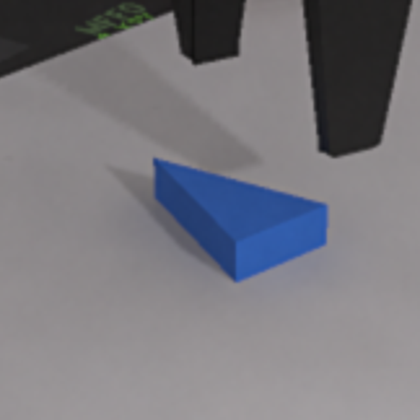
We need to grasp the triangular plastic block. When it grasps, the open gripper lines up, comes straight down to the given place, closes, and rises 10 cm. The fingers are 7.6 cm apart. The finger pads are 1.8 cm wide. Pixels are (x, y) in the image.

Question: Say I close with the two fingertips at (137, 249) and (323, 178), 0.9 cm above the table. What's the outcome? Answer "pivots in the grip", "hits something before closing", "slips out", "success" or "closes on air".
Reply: success
